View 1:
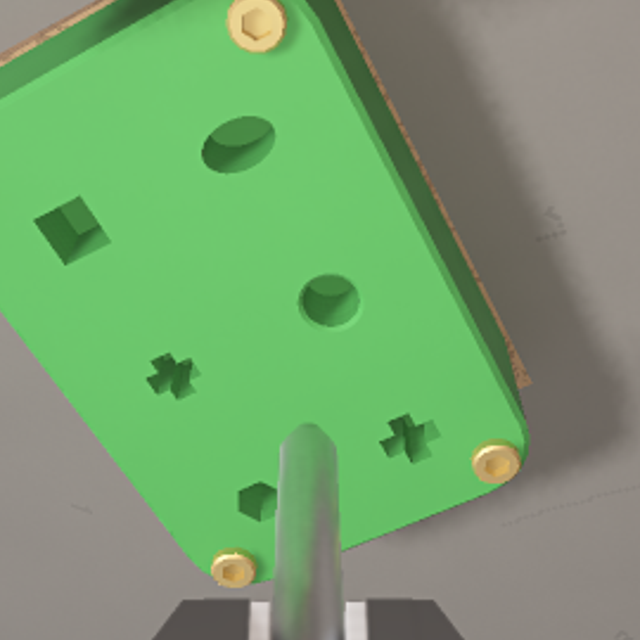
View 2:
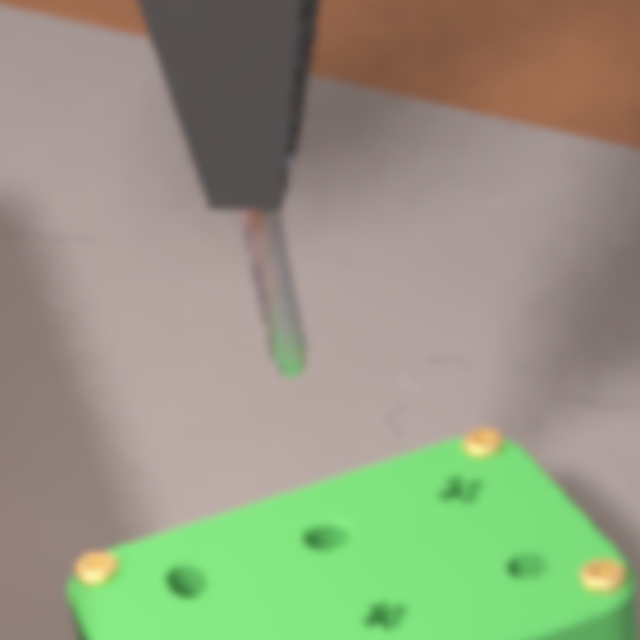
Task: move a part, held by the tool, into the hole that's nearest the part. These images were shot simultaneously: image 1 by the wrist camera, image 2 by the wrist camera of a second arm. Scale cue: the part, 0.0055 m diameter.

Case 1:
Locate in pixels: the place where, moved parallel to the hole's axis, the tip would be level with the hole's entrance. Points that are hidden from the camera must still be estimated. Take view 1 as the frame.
(312, 294)
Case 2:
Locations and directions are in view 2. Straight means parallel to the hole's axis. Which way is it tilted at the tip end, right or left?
right
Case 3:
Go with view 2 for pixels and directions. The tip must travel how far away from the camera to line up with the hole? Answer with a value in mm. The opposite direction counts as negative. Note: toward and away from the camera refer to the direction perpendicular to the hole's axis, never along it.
+2
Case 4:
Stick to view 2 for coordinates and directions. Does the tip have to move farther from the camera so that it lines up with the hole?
yes
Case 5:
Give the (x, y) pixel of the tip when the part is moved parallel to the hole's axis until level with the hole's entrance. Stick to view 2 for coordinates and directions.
(318, 544)
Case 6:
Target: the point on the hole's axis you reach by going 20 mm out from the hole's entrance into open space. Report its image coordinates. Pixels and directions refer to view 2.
(311, 421)
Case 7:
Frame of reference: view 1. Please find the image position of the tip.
(308, 436)
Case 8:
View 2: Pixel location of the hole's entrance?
(327, 534)
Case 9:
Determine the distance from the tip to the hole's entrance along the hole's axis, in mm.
30 mm
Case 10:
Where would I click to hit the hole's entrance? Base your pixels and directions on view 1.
(331, 303)
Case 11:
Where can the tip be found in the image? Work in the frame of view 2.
(292, 371)
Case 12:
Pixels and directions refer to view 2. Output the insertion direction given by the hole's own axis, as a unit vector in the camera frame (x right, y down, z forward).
[0.09, 0.81, 0.57]
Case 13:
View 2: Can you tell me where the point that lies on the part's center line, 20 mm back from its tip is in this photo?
(265, 243)
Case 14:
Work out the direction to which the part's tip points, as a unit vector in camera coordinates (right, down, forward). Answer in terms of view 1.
[0.00, -0.50, 0.86]
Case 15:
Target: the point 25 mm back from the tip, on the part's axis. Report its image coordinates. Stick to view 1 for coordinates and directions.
(308, 599)
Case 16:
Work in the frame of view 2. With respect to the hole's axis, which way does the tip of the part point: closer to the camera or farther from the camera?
closer
